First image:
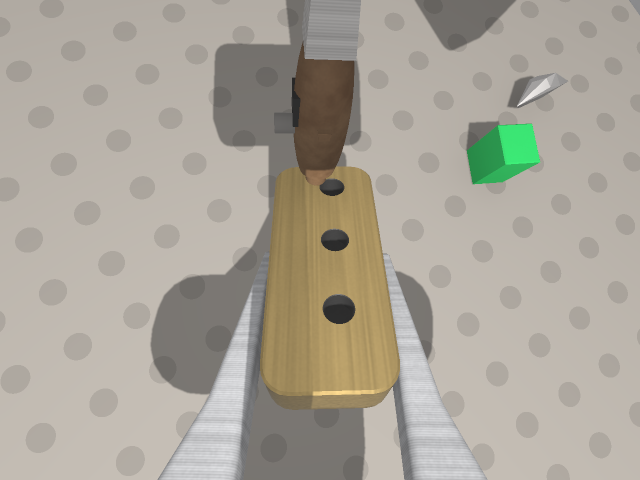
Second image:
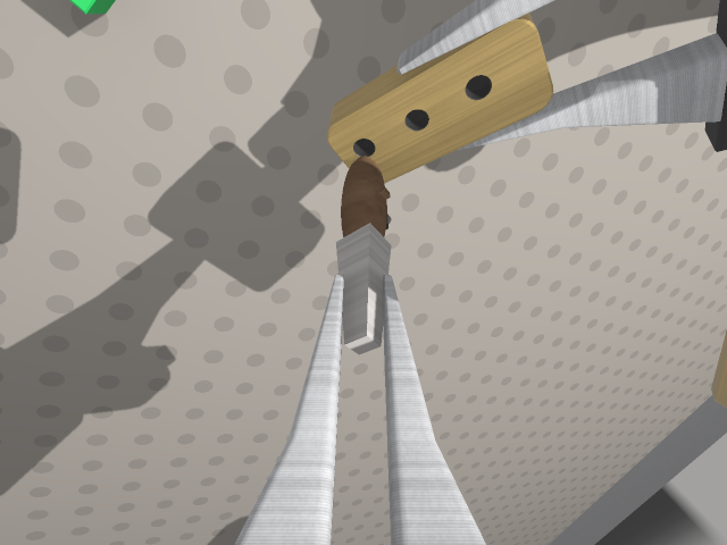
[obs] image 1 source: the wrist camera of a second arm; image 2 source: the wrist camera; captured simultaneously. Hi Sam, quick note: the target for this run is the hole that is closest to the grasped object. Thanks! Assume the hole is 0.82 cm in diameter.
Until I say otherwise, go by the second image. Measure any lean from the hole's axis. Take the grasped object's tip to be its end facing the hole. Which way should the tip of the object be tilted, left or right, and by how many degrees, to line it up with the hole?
Right, 2 degrees
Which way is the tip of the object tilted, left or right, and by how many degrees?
Left, 2 degrees
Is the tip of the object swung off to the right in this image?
No.
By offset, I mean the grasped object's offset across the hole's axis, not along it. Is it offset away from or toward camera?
Away
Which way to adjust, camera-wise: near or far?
Near.
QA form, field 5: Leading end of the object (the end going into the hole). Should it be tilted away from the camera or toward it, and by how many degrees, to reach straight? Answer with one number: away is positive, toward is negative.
-7°
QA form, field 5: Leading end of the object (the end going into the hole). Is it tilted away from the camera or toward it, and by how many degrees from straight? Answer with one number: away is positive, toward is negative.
7°
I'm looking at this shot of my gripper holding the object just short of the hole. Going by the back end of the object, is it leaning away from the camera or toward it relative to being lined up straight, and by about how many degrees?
Toward the camera, 7°
